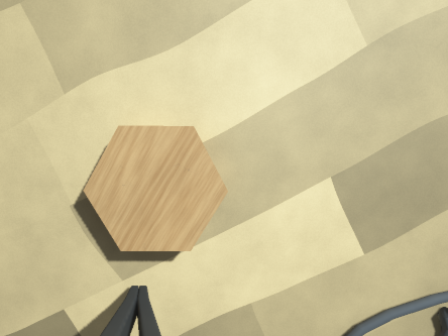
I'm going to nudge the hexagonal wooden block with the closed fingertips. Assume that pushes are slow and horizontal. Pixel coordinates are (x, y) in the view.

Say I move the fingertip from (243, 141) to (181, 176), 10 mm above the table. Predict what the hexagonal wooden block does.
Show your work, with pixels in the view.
In the view, it goes mostly left.
The center of mass is at (156, 189).
The push's line passes through the center of mass.
Pushing left, through the center of mass, slides it with almost no turn.
Answer: It slides along with almost no turn.
